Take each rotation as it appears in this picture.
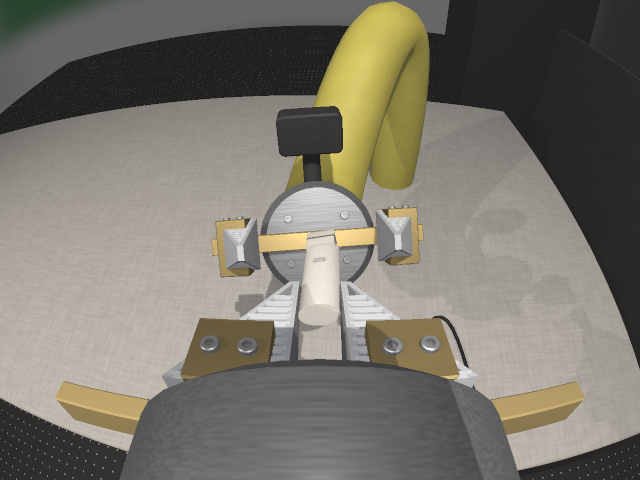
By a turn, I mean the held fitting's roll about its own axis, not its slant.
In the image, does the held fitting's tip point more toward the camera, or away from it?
away

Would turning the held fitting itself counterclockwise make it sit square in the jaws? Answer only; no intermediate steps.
no
